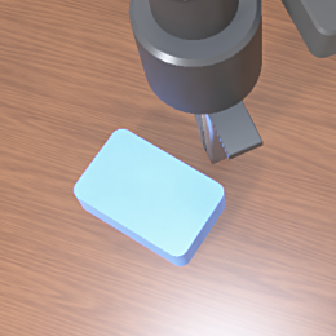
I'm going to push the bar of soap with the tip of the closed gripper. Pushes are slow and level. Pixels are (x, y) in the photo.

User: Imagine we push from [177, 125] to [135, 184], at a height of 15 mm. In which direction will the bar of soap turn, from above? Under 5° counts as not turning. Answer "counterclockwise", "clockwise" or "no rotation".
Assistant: counterclockwise
